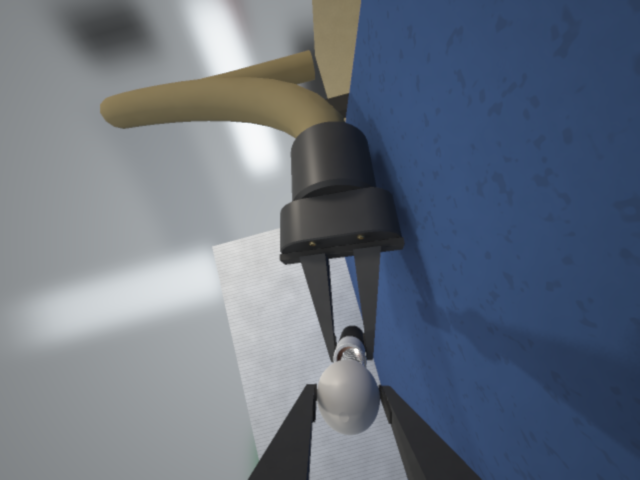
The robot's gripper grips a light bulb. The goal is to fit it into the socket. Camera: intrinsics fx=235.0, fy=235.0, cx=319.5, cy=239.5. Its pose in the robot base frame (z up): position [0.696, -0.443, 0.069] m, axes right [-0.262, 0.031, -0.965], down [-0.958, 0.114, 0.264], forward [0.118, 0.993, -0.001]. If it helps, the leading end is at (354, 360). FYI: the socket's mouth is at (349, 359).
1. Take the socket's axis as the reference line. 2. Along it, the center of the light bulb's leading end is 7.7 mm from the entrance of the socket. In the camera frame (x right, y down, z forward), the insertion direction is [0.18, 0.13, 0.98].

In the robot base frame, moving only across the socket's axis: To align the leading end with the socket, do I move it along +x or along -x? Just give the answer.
-x
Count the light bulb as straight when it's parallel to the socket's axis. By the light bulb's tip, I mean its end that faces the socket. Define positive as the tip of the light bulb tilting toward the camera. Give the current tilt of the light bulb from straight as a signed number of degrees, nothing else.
7
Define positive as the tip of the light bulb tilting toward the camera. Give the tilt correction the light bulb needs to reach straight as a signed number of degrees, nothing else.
-7
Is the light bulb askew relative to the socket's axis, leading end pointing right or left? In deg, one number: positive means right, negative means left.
2
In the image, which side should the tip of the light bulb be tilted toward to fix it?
Left
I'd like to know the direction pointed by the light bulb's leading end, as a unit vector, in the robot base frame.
[0.04, 0.97, -0.22]
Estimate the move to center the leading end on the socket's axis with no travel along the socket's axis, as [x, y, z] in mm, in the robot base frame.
[-2.0, 0.5, 3.9]
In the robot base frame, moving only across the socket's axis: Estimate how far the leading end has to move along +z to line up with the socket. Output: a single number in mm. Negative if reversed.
3.9
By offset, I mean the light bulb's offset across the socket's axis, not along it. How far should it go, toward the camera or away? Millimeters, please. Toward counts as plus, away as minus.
-3.4 mm
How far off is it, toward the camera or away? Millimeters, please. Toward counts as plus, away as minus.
+3.4 mm
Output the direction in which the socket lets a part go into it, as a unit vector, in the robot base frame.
[-0.05, 0.99, -0.14]
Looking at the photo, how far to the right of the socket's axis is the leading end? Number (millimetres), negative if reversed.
2.8
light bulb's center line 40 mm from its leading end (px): (344, 411)
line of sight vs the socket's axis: 20 deg
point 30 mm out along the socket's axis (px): (345, 384)
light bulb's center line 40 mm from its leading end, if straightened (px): (350, 399)
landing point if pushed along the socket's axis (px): (354, 355)
